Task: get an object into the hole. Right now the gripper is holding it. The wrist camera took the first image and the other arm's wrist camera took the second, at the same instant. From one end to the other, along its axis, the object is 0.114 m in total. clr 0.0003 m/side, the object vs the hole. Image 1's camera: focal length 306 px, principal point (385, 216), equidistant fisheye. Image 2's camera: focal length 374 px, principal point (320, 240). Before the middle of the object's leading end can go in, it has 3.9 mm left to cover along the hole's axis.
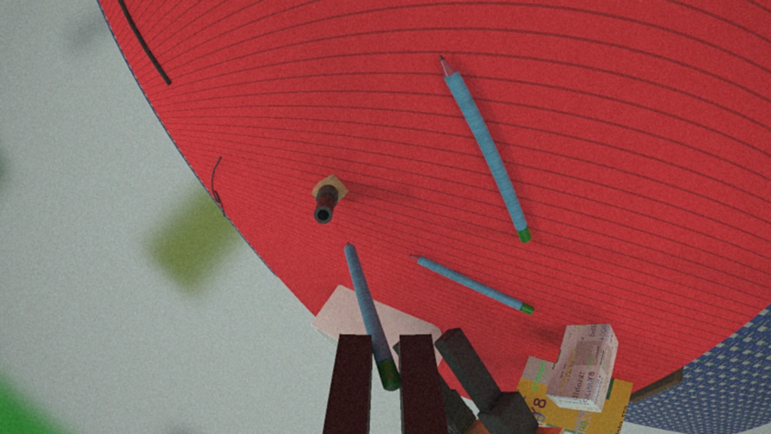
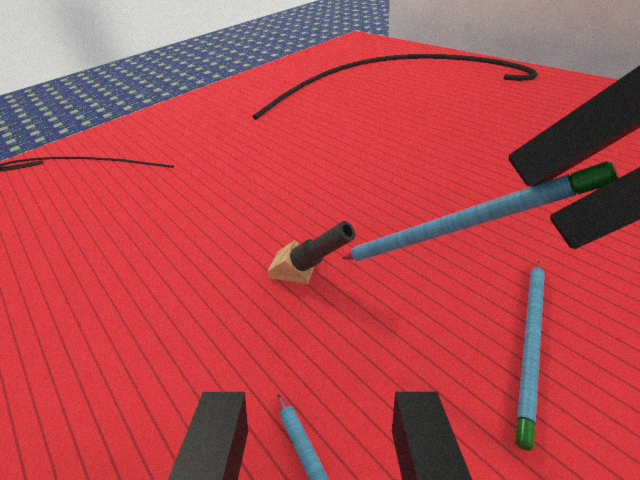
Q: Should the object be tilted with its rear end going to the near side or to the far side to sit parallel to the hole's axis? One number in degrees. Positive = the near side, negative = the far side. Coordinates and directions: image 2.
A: -3
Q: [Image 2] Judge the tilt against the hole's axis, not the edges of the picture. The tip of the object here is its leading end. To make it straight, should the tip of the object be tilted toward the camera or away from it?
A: The tip should be tilted 3° toward the camera.
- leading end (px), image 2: (342, 258)
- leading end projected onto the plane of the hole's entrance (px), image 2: (337, 261)
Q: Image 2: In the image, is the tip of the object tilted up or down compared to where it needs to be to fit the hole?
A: up
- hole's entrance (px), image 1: (323, 215)
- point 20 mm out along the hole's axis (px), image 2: (374, 214)
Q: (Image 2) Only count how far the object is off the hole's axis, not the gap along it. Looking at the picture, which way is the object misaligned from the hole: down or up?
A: Down
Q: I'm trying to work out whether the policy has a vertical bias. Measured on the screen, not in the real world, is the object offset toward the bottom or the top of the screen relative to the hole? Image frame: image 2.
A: Bottom
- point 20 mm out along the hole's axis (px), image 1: (320, 227)
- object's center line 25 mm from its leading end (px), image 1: (353, 261)
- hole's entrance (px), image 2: (347, 230)
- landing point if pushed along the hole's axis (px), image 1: (347, 239)
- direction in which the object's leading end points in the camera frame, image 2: [-0.67, 0.26, 0.69]
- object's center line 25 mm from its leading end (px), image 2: (381, 246)
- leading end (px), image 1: (347, 242)
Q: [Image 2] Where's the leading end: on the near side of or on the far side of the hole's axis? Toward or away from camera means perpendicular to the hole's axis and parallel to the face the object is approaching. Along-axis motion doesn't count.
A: near side
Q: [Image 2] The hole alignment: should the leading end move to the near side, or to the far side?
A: far side
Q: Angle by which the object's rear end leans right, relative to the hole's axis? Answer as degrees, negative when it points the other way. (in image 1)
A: 8
